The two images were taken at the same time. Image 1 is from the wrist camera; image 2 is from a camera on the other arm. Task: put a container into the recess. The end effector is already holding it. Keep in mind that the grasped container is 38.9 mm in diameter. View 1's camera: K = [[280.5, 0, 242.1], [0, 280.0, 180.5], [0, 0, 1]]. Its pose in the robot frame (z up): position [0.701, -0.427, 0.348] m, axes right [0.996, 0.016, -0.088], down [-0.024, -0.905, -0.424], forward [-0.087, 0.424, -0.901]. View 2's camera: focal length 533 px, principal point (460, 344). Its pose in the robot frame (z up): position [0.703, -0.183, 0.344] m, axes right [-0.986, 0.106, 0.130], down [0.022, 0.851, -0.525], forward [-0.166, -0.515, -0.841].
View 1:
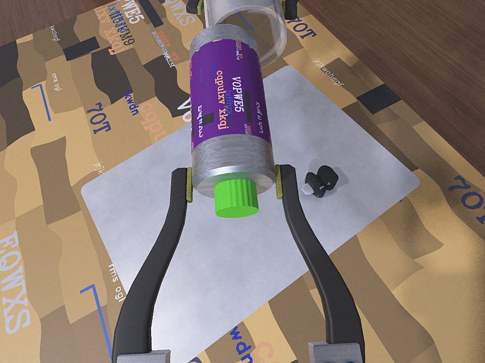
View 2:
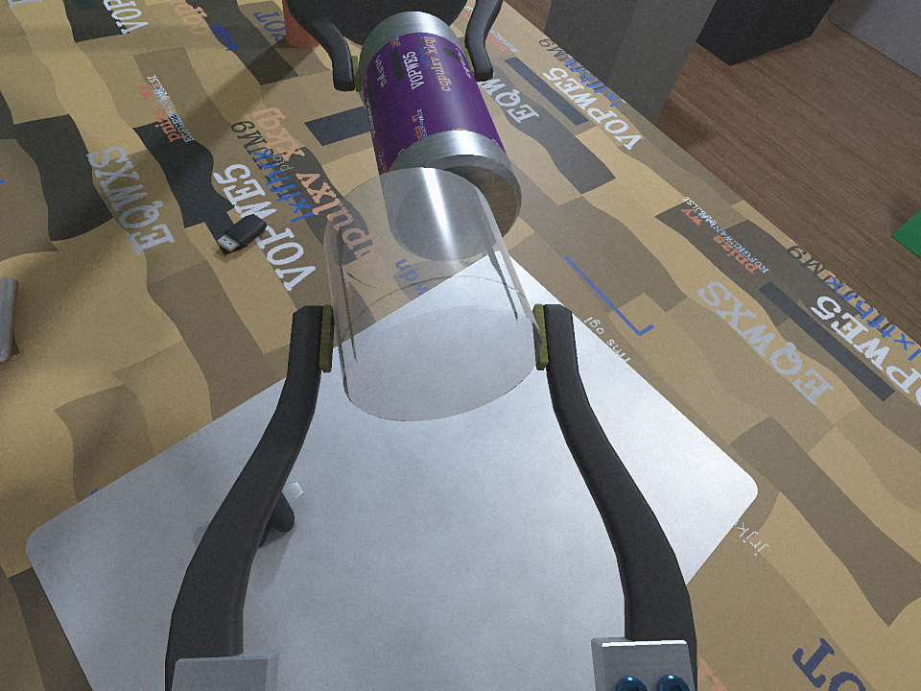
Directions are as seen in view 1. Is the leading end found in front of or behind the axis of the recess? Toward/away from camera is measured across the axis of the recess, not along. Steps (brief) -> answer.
View 1: leading end at (223, 51), recess at (248, 43)
View 2: leading end at (457, 217), recess at (410, 238)
Let g be the gap along the axis, d the offset away from view 1's camera, and s the offset to the right in view 1
s ≈ -14.4 mm
In view 1 it looks 1.3 mm out along the axis: 0.68 g + 0.74 d + 0.04 s = 1.3
In view 2 it looks 2.3 mm out along the axis: 0.7 g - 0.69 d + 0.17 s = 2.3
Solving: g = 4.9 mm, d = -1.9 mm
=> in front
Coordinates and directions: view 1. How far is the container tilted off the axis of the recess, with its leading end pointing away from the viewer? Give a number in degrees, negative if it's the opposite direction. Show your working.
If it were straight, the container would be seen about 43° from end-on
It's seen about 43° from end-on
Its back end leans 43 - 43 = 0°
=> 0
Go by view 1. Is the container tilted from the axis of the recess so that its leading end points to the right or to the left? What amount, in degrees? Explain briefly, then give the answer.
Leading end at (223, 51)
50 mm back along its center line: (230, 125)
If it were straight, that would be at (232, 125)
The difference has a component of 2.9 px to the left
At about 1.97 px/mm, that's 2.9 / 1.97 = 1.5 mm
Its back end leans asin(1.5 / 50) = 2° that way, so its leading end points to the right
=> 2 degrees right
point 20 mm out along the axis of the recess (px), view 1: (252, 70)
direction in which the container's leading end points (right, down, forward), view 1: [-0.09, -0.93, 0.37]
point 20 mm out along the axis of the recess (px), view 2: (397, 191)
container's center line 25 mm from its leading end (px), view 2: (440, 163)
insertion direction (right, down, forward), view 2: [0.24, 0.80, -0.54]
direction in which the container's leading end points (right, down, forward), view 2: [0.21, 0.81, -0.55]
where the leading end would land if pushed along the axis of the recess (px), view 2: (461, 229)
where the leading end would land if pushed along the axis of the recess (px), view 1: (223, 45)
